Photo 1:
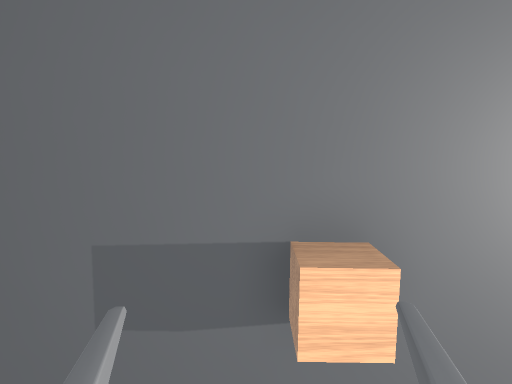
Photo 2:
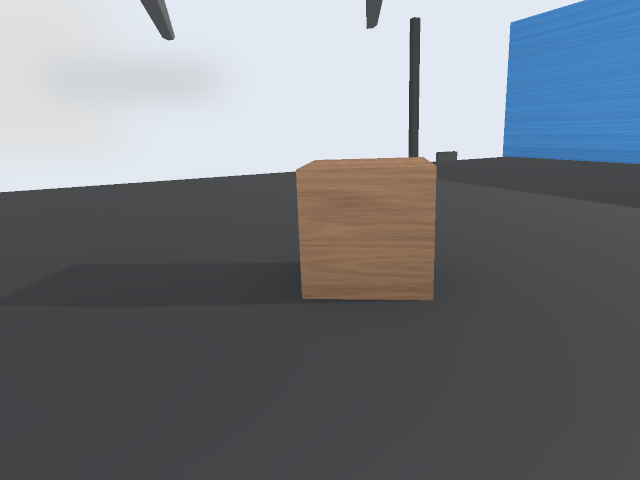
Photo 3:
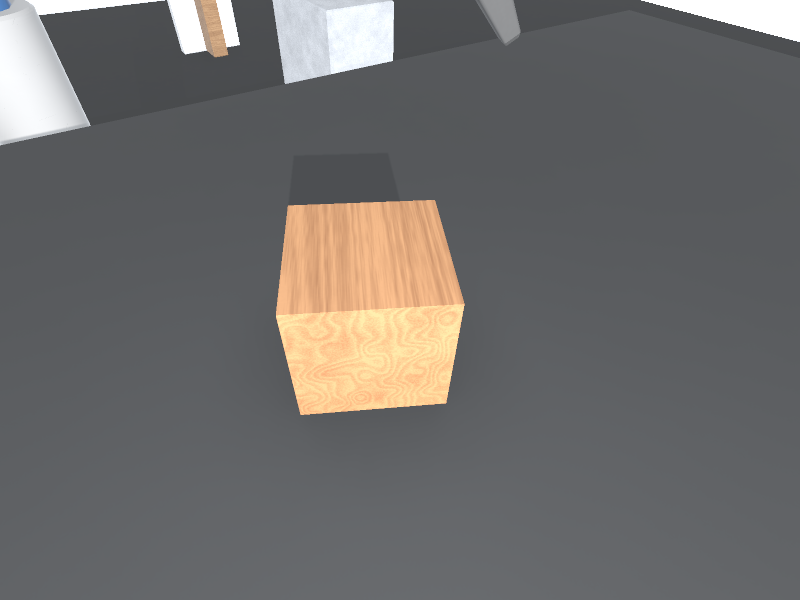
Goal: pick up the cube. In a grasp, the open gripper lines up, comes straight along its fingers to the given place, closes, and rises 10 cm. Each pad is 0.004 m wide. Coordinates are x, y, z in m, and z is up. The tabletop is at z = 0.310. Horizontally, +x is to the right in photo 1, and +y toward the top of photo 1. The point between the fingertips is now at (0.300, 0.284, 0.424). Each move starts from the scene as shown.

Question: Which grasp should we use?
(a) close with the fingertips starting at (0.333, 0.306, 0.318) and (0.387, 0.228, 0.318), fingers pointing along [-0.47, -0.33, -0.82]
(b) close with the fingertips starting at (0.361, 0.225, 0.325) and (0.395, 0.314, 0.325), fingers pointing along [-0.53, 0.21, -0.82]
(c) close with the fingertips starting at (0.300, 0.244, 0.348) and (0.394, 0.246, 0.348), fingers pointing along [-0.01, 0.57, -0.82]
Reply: (c)
